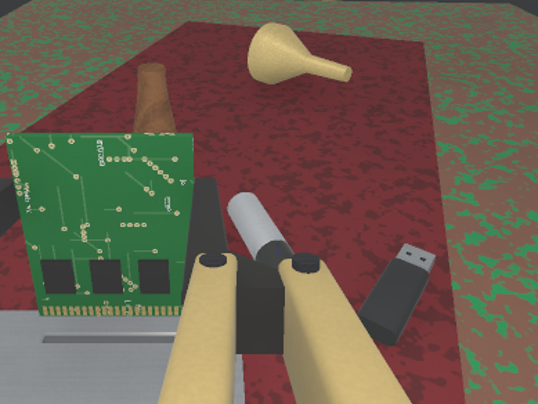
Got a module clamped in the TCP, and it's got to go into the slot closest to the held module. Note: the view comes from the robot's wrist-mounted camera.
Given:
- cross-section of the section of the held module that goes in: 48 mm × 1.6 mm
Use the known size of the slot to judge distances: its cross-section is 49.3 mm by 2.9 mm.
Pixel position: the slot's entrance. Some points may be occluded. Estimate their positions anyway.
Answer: [120, 337]

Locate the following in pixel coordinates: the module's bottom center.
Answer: [118, 314]

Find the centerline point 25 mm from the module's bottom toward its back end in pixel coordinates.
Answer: [111, 250]

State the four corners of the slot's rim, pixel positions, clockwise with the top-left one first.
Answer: [44, 333], [198, 333], [198, 341], [41, 341]

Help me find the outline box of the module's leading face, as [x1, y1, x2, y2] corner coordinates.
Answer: [41, 312, 194, 316]

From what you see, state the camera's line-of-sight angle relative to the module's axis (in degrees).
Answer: 44

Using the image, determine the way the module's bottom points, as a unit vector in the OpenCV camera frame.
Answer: [0.00, 0.91, 0.42]

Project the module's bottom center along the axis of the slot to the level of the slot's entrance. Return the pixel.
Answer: [120, 337]

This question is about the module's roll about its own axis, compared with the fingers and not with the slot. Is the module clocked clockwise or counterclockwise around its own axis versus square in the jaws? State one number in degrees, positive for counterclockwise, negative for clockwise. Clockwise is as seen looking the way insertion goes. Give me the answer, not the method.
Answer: 0

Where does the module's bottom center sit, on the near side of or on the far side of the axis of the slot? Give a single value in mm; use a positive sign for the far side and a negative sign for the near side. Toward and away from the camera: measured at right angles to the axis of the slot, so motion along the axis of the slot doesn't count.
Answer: 0.0
